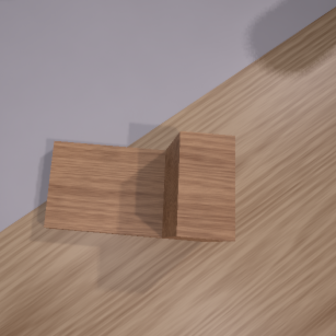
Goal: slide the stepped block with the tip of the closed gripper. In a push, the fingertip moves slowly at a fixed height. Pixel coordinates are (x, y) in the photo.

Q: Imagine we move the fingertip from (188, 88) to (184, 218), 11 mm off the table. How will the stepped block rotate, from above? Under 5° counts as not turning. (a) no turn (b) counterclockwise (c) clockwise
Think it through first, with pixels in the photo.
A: In the photo, it goes mostly down.
The center of mass is at (156, 190).
The push's line passes right of the center of mass.
Pushing down, right of the center of mass, turns it clockwise.
Answer: c
